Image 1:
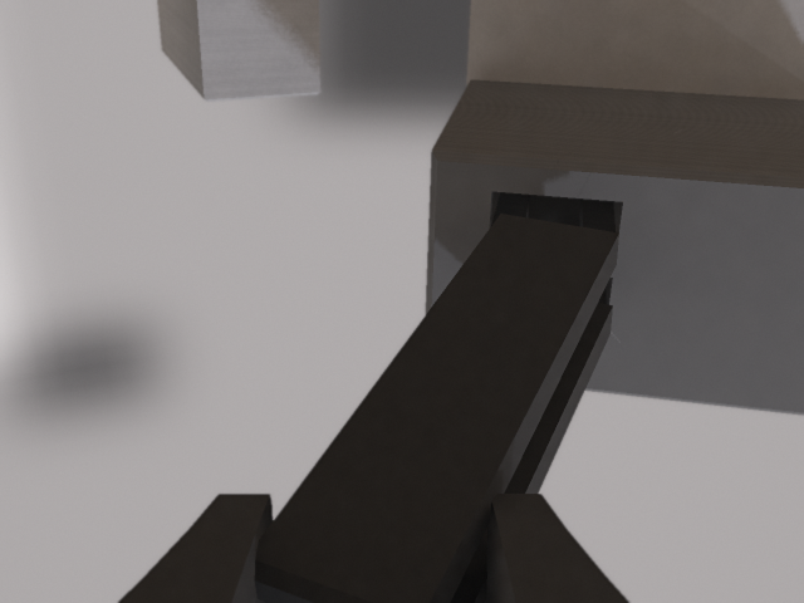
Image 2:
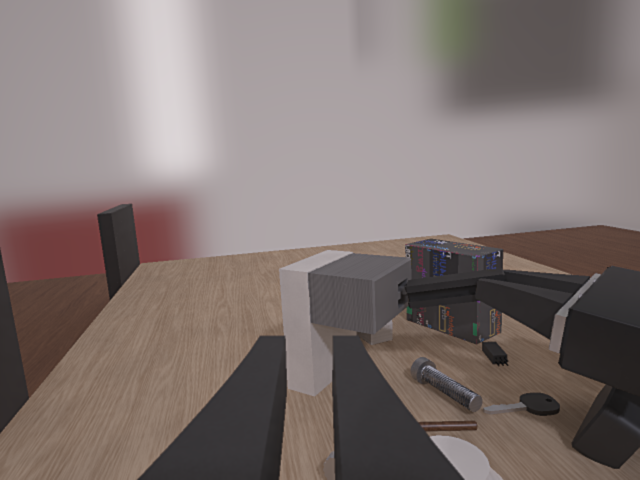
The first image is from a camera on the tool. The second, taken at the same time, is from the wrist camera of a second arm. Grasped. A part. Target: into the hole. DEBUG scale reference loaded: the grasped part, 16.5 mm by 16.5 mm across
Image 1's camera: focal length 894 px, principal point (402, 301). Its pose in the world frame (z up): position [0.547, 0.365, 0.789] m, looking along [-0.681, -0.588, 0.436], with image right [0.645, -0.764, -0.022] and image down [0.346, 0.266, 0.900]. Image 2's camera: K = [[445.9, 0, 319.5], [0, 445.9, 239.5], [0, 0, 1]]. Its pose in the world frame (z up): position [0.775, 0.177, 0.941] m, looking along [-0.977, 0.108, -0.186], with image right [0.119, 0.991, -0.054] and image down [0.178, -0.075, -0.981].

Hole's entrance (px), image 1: (550, 256)
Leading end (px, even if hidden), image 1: (558, 270)
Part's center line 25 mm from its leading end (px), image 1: (497, 375)
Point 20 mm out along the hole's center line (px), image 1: (545, 317)
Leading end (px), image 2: (407, 294)
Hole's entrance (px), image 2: (402, 293)
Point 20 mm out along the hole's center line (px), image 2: (429, 296)
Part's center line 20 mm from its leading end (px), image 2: (435, 290)
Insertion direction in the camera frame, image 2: [-0.84, -0.05, 0.54]
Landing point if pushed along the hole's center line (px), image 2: (402, 293)
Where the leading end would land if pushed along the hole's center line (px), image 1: (559, 258)

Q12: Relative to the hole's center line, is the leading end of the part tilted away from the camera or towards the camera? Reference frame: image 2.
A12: Towards

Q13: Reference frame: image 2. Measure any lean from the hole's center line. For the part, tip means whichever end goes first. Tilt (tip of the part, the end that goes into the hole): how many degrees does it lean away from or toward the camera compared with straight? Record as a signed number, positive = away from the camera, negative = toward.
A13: -10.7°

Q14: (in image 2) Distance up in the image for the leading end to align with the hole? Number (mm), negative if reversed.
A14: 0

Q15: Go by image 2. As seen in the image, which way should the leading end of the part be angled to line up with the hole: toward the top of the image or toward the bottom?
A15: top

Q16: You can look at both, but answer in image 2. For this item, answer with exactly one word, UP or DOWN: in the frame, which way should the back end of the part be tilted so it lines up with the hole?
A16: DOWN

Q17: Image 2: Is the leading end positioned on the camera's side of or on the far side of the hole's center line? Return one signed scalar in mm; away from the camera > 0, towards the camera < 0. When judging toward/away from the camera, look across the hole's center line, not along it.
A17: -1

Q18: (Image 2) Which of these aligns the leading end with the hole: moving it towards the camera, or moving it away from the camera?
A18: Away

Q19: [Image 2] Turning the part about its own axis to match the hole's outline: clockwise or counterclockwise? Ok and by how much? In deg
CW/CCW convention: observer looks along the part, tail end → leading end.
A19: Clockwise, 1.9°

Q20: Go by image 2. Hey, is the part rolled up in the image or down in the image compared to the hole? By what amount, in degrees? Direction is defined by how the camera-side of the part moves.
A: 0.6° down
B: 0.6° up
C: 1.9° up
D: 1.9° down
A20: D
